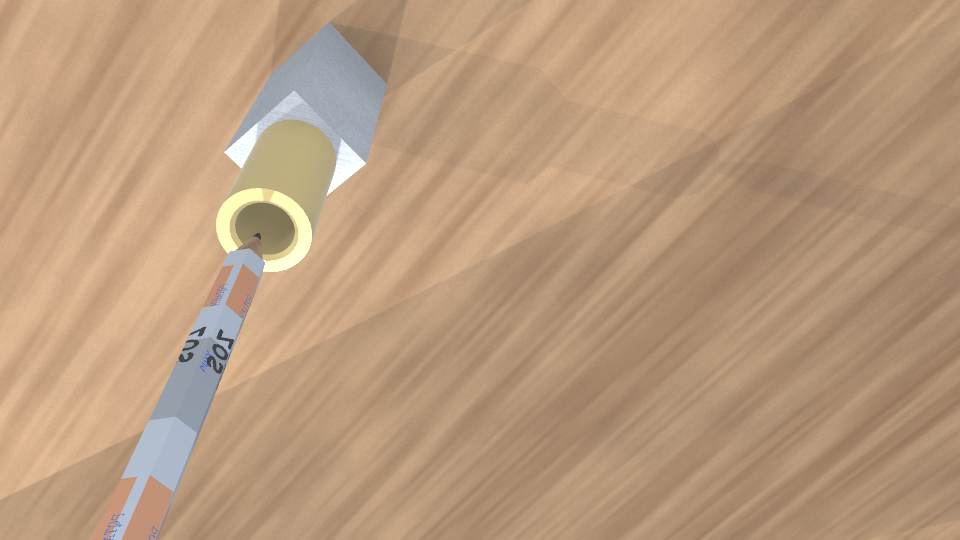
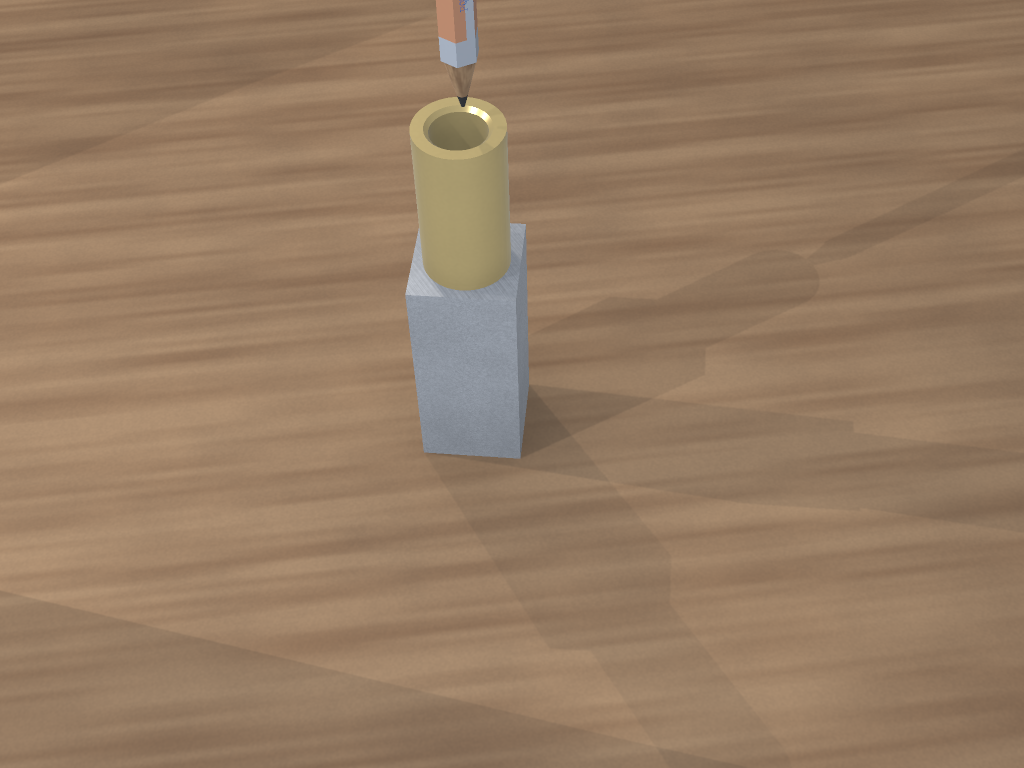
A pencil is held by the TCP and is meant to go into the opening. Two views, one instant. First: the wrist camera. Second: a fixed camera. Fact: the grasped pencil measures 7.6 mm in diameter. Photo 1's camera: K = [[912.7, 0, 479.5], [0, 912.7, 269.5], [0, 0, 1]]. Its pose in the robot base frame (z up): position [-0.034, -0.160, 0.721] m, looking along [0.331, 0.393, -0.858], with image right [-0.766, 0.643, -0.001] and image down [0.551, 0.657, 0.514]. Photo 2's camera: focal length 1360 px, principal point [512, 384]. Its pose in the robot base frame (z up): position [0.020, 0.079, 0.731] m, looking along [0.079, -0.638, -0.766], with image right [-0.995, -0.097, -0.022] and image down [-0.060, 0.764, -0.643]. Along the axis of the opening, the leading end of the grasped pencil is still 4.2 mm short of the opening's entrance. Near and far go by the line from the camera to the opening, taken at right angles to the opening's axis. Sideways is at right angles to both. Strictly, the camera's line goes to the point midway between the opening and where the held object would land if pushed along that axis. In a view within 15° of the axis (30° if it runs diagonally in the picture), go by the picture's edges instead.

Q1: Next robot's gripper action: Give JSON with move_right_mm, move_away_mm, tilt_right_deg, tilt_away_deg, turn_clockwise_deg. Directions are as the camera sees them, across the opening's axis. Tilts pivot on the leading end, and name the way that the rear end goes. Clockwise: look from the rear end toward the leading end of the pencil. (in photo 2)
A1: {"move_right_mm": -1.2, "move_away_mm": -1.0, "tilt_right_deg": 0, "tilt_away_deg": 0, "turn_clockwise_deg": 0}
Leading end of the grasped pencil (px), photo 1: [258, 234]
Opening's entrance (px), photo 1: [264, 231]
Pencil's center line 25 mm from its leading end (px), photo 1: [226, 307]
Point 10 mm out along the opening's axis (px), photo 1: [253, 257]
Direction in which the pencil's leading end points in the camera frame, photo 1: [0.00, -0.52, 0.86]
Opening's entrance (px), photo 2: [458, 127]
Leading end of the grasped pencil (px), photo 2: [463, 105]
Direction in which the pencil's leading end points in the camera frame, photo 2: [0.02, 0.64, 0.77]
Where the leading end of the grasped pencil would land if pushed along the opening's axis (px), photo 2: [464, 123]
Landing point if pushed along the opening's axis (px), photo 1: [263, 224]
